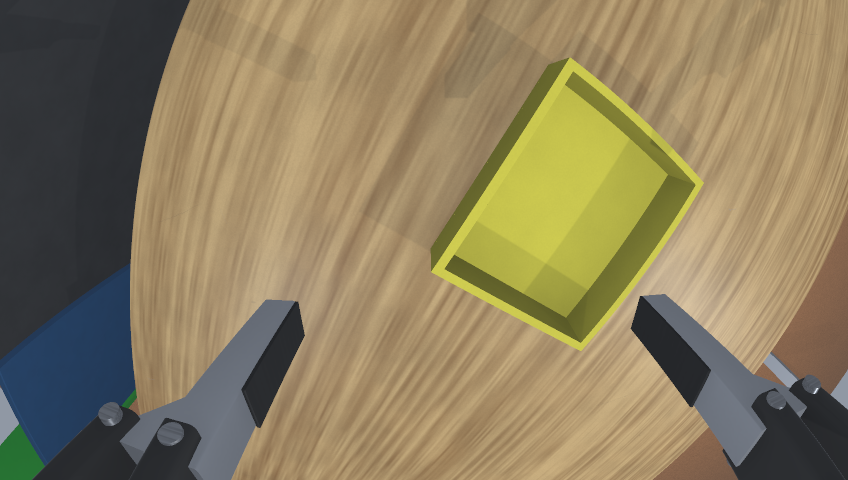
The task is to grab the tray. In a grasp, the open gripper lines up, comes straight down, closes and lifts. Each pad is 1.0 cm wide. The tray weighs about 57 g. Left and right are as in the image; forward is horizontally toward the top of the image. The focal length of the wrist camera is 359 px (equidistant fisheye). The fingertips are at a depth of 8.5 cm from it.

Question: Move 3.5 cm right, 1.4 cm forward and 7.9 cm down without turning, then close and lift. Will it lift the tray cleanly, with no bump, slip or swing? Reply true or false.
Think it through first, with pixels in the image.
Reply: Open fingertips: (434, 192) and (617, 196)
Their height above the table: 1.0 cm
Way in: clear.
The fingers overlap it by 1.7 cm from their tips.
Width at the pads: 0.9 cm
Once gripped, the pads press on it head-on.
Weight: about 57 g
Center of mass: (569, 211), 4.5 cm horizontally from the middle of where it's gripped
The pads can hold that.
Answer: true

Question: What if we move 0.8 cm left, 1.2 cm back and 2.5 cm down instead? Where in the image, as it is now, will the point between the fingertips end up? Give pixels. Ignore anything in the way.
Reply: (440, 309)

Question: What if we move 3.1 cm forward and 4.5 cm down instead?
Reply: (465, 165)

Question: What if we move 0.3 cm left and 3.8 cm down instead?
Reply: (454, 259)

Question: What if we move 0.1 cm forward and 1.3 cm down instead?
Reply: (472, 291)
